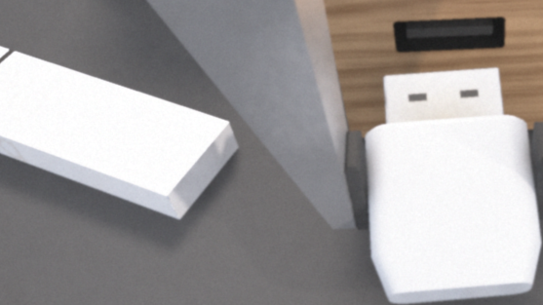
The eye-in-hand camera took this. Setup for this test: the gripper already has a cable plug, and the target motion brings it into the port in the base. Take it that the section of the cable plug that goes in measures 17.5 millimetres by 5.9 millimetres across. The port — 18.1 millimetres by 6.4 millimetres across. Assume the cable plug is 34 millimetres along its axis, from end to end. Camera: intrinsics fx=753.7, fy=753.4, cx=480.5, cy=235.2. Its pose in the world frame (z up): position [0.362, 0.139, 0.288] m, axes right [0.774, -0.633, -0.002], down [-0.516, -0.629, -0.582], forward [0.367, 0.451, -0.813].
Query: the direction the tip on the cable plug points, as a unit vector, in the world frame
[0.53, 0.79, 0.32]
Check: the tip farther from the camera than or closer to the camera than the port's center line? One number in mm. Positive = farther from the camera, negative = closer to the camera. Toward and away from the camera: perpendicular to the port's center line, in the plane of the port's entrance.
-0.1
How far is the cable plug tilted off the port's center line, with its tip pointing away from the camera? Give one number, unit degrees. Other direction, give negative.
-19
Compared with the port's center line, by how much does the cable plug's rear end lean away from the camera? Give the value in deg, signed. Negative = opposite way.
+19
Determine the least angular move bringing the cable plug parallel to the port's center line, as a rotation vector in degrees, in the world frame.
[-15, 11, -2]
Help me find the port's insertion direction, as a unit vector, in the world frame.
[0.58, 0.81, 0.00]
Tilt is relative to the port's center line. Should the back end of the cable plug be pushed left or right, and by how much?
Left, 2°
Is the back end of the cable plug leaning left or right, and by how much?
Right, 2°
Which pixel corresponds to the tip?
(441, 80)
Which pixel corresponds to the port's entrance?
(449, 35)
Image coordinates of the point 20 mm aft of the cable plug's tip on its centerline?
(452, 202)
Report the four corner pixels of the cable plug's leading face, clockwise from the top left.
(383, 74), (499, 66), (497, 85), (386, 93)
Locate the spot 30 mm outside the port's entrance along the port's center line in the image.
(458, 176)
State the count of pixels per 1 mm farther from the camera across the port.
4.9
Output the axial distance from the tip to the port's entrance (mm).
10.6
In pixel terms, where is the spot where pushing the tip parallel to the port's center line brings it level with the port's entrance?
(439, 35)
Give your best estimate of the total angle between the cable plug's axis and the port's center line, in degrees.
19
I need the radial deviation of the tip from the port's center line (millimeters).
1.7
